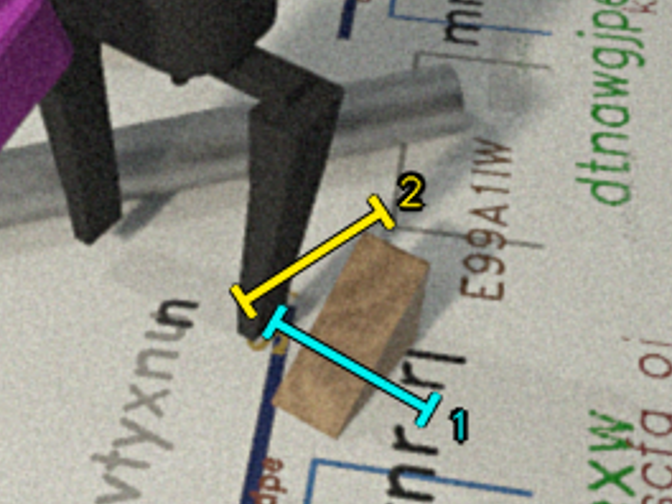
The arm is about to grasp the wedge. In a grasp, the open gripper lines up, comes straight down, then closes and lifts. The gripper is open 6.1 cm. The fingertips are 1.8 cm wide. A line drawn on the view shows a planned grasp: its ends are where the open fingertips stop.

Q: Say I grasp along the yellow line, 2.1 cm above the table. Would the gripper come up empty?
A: Yes
